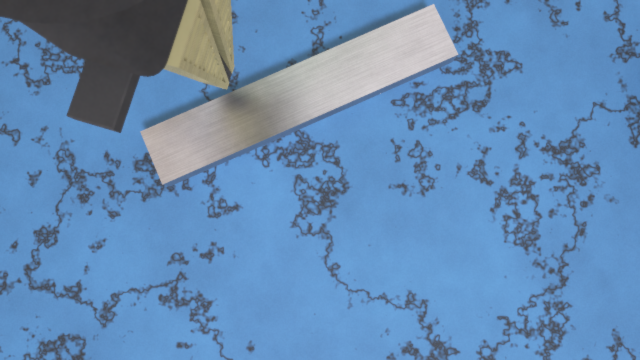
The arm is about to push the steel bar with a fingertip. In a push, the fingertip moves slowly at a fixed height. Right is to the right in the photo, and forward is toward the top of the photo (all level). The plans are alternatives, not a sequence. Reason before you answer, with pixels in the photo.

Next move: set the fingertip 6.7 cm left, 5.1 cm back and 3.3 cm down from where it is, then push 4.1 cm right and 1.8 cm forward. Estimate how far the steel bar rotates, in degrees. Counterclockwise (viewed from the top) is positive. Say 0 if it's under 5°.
Center of mass: [300, 95]
Path: [109, 179] to [181, 148]
The line of the push goes through the center of mass.
That leaves almost no lever to turn it.
Answer: 0

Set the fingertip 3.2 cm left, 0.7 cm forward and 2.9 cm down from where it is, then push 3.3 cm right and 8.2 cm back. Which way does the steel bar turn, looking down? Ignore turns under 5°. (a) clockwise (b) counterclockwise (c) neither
Center of mass: [300, 95]
Path: [172, 77] to [227, 220]
Looking along the push, its line passes 6.5 cm right of the center of mass.
Pushing on the right turns it counterclockwise.
Answer: b
